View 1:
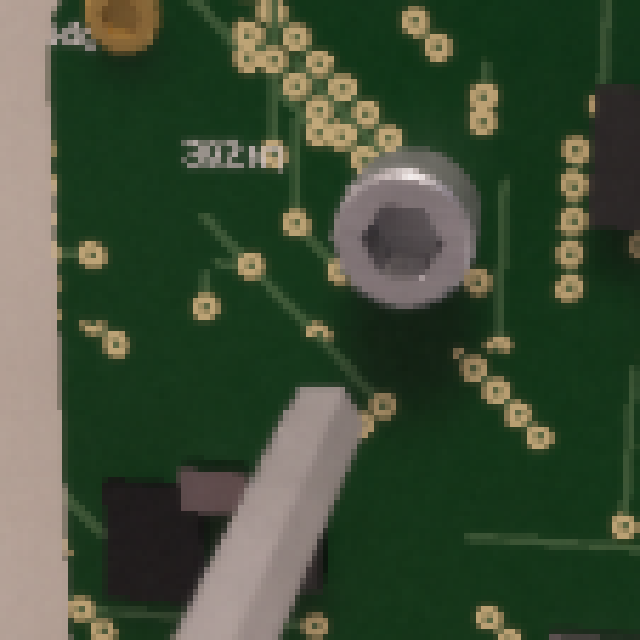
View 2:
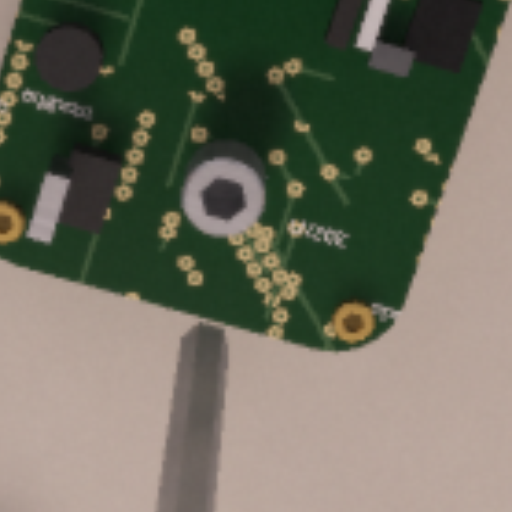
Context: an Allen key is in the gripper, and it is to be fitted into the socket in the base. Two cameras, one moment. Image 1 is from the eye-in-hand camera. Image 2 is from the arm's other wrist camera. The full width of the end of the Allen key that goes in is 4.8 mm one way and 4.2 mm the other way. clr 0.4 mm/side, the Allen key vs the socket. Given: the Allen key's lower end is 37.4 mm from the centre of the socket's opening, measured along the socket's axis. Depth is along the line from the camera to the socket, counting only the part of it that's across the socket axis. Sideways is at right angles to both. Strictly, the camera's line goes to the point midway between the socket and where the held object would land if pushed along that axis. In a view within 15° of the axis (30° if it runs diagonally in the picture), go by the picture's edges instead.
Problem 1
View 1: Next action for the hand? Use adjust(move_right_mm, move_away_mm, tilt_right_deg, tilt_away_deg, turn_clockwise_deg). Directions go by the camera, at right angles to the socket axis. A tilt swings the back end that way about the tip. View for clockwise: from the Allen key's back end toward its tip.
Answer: adjust(-0.1, 0.1, 0, 0, 0)
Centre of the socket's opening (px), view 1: [402, 242]
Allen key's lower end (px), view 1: [323, 420]
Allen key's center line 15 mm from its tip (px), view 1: [281, 514]
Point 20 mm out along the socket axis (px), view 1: [363, 329]
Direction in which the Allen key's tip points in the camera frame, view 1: [0.06, -0.46, 0.88]
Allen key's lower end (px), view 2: [205, 342]
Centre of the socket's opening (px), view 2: [223, 199]
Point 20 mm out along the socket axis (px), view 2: [215, 269]
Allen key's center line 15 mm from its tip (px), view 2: [196, 418]
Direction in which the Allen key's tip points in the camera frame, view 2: [-0.03, -0.21, 0.98]
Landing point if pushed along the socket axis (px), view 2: [222, 199]
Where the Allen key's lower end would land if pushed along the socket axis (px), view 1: [403, 241]

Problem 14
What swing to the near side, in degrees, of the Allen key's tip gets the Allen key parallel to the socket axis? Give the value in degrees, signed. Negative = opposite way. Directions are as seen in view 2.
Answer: 0
